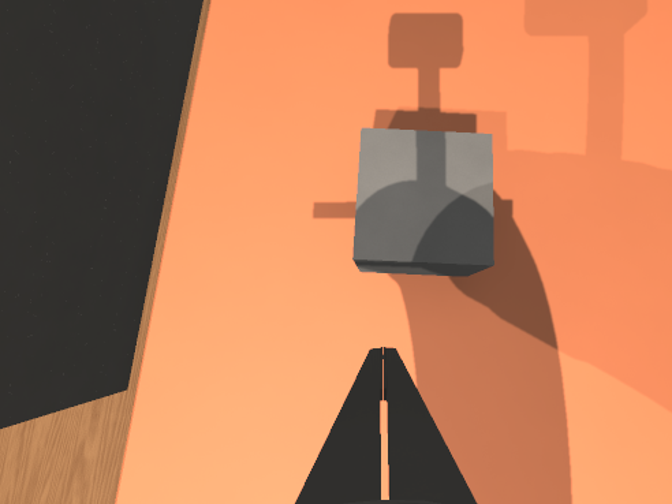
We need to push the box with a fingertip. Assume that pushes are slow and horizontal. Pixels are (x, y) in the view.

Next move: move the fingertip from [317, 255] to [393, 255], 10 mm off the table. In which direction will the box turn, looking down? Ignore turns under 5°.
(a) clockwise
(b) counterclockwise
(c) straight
b
